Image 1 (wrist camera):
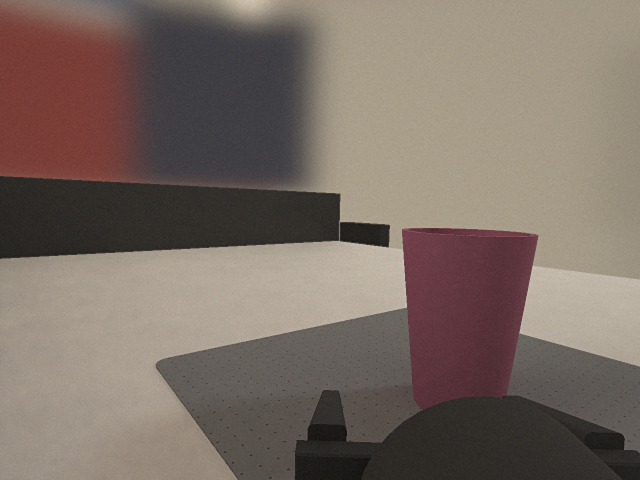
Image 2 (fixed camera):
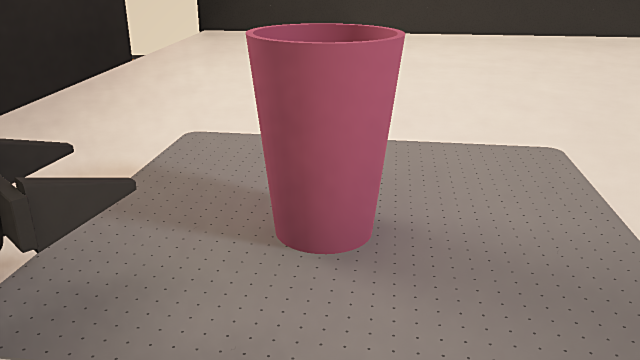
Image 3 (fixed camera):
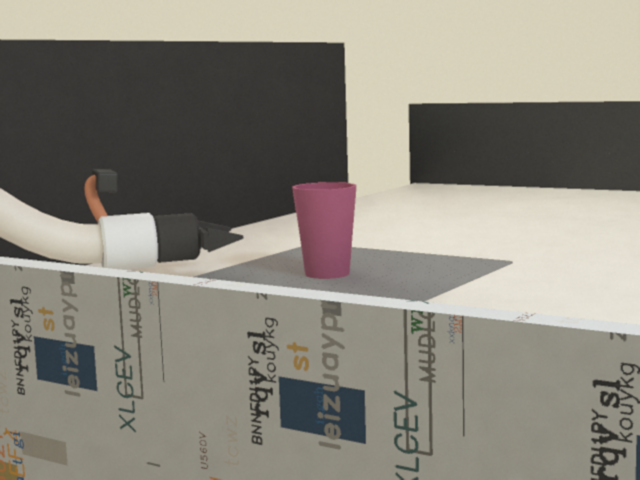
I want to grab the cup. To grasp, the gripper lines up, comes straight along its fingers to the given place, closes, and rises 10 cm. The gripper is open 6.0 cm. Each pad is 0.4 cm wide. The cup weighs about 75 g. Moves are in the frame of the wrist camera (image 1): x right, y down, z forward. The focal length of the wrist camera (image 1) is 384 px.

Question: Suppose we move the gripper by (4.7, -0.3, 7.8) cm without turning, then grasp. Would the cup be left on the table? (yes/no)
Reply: yes

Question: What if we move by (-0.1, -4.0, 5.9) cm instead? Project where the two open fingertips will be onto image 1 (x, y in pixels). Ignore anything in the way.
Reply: (331, 274) and (446, 277)

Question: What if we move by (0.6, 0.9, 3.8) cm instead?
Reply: (347, 381) and (475, 384)

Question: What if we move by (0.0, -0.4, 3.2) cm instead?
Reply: (335, 357) and (468, 361)

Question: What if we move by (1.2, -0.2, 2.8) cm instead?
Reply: (363, 365) and (499, 368)

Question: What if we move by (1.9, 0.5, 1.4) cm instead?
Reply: (383, 394) and (531, 398)

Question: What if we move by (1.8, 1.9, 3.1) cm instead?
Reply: (374, 409) and (508, 413)
